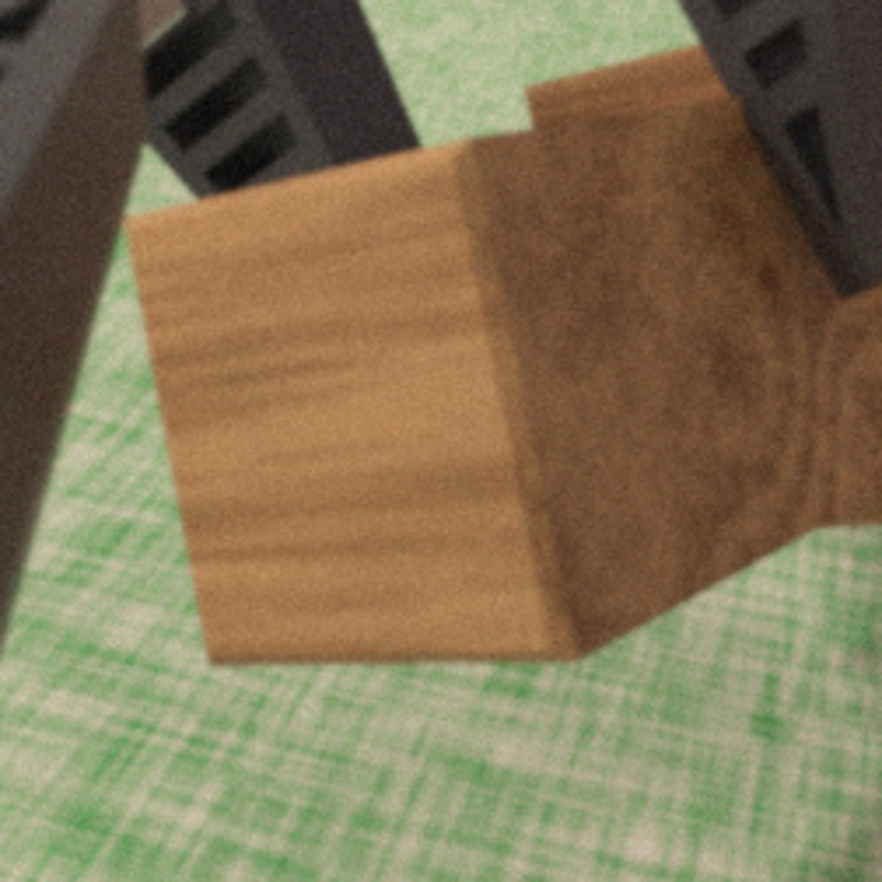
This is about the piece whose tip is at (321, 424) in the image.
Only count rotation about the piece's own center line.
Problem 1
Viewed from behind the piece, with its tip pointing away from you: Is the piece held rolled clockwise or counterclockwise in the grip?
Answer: counterclockwise
